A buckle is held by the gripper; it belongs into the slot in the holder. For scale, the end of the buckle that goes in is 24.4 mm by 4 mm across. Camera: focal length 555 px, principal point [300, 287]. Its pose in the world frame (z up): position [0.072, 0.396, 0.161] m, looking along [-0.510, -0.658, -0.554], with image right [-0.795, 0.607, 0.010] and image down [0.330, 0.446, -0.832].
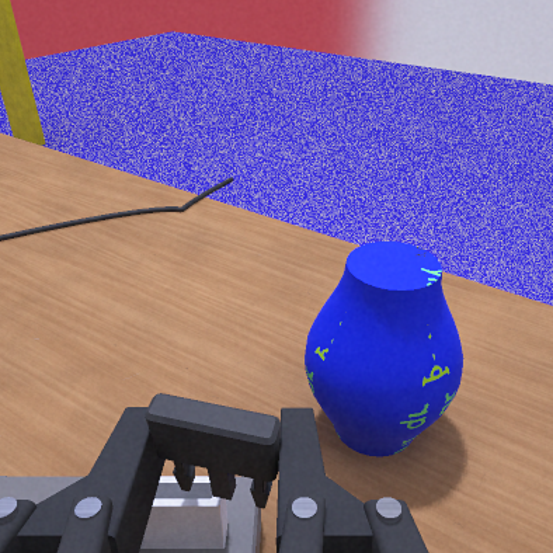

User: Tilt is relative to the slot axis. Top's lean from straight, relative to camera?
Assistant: 10° toward the camera.
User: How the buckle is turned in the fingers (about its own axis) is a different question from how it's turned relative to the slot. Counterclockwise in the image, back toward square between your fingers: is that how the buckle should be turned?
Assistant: Yes
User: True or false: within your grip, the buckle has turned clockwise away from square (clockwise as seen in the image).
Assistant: True
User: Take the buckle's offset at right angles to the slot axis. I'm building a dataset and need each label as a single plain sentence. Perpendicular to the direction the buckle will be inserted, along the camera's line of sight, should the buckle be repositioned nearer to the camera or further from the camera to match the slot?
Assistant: It should be repositioned further from the camera.
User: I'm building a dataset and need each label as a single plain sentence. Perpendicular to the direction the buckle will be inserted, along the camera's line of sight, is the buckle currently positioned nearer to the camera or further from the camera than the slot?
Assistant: It is positioned nearer to the camera.
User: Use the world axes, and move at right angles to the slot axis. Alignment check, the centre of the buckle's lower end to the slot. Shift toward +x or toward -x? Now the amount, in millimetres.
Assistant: +x, 11 mm
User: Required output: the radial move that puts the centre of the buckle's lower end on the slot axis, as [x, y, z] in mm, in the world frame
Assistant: [11.0, -11.9, 0.0]
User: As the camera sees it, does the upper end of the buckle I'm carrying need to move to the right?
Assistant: Yes
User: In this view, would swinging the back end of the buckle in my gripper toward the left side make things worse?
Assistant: Yes
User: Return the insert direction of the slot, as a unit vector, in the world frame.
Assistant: [0.00, 0.00, -1.00]
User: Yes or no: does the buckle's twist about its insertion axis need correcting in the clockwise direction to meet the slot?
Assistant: No
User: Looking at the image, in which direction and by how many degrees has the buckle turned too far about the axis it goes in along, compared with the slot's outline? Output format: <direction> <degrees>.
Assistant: clockwise 13
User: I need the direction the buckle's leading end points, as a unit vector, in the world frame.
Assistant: [-0.10, -0.15, -0.98]
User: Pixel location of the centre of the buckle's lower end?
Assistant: [224, 491]
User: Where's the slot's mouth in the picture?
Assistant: [165, 490]
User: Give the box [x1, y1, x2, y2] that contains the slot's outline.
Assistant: [113, 482, 214, 498]
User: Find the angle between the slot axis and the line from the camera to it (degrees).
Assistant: 38 degrees
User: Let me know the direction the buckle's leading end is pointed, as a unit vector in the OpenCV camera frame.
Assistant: [-0.02, 0.72, 0.69]
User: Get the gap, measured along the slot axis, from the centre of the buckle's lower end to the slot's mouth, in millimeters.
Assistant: 4 mm
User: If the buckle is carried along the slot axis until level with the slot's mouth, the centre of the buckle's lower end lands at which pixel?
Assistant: [225, 500]
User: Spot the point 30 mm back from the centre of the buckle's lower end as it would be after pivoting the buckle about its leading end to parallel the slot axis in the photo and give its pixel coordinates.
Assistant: [215, 406]
